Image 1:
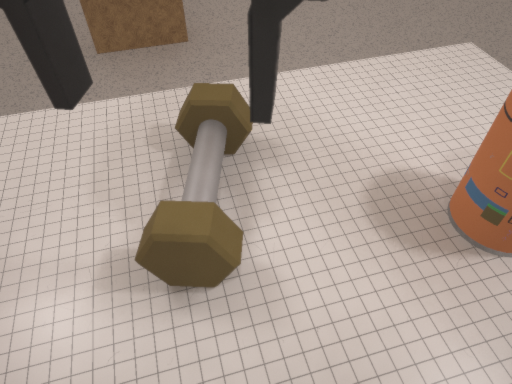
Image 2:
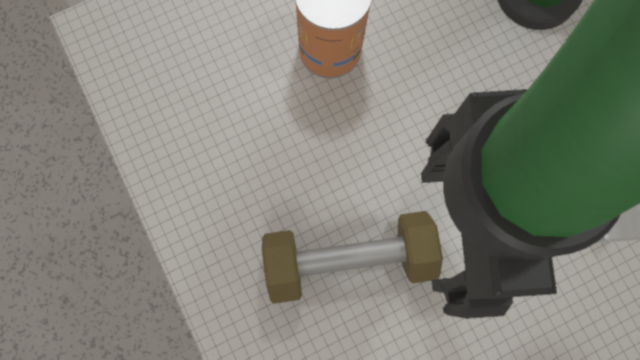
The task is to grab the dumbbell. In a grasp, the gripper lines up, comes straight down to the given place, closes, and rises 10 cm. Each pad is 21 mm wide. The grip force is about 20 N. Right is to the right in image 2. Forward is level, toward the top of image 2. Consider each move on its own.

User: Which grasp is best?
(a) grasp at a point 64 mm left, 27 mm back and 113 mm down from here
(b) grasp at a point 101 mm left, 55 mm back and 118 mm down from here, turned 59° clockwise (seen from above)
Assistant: (a)
